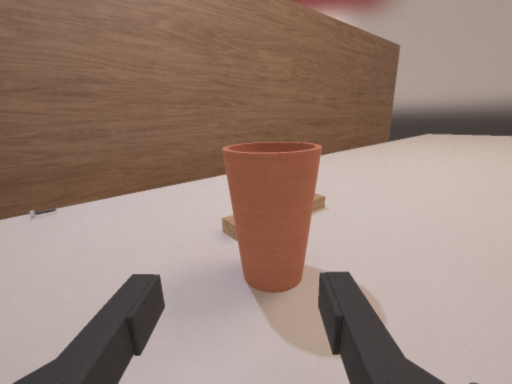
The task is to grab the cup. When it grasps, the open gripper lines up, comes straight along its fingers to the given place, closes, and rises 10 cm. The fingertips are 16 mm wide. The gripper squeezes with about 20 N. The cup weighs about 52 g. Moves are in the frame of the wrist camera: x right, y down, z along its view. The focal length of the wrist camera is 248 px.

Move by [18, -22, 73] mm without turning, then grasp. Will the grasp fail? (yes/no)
no
